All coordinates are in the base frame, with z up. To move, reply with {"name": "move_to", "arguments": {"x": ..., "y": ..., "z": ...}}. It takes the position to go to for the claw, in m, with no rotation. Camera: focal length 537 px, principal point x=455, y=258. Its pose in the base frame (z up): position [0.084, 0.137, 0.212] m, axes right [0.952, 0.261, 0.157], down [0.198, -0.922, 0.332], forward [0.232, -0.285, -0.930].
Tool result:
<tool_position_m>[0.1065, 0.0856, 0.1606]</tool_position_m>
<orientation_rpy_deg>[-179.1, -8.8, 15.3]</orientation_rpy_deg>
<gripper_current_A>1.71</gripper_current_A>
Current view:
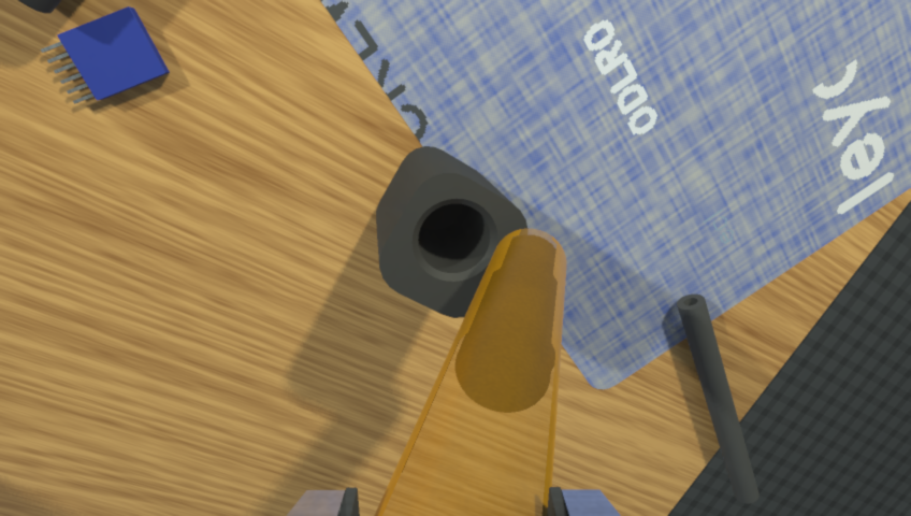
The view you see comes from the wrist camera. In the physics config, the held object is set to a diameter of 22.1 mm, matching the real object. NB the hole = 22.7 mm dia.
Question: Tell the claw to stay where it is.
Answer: {"name": "move_to", "arguments": {"x": 0.1065, "y": 0.0856, "z": 0.1606}}
